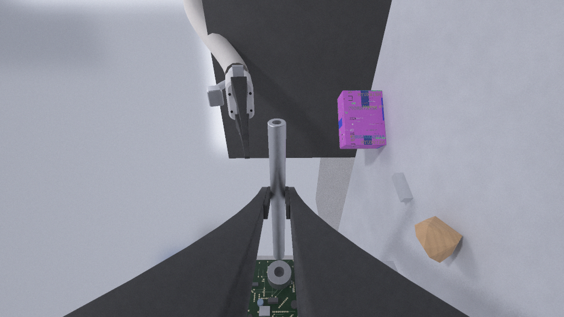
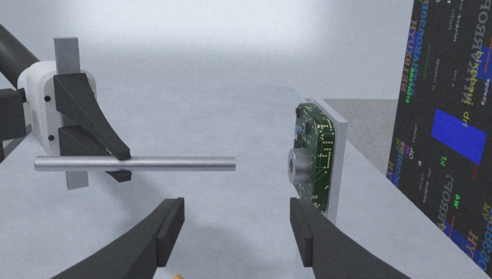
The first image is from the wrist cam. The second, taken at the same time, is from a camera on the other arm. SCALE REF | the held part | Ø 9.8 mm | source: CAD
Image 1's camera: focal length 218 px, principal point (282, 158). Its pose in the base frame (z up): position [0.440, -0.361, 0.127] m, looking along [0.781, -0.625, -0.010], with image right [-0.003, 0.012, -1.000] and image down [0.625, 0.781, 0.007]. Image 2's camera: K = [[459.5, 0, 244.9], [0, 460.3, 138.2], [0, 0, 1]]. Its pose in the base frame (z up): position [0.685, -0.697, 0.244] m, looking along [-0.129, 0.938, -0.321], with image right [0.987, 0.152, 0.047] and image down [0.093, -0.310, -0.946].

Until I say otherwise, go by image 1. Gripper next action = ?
Move the held part 4 mm farther from the camera. Then push it straight in.
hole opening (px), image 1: (279, 271)
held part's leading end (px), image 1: (278, 254)
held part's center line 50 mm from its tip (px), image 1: (278, 217)
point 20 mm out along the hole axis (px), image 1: (279, 260)
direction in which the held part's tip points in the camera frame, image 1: [0.00, 0.81, 0.59]
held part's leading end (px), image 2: (235, 163)
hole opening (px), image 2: (291, 166)
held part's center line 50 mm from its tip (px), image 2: (159, 163)
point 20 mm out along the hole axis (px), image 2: (261, 166)
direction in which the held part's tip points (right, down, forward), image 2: [0.99, 0.01, 0.12]
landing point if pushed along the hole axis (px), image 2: (290, 163)
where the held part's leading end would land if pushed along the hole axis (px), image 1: (279, 275)
